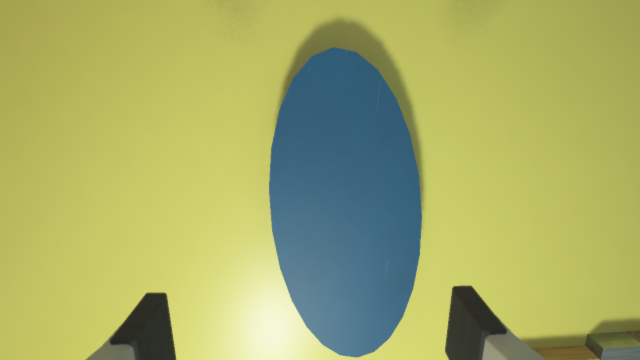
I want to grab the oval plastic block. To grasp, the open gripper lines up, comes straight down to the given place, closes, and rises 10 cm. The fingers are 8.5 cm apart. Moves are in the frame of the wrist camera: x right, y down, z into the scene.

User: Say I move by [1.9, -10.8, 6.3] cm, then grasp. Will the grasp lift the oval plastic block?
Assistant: No
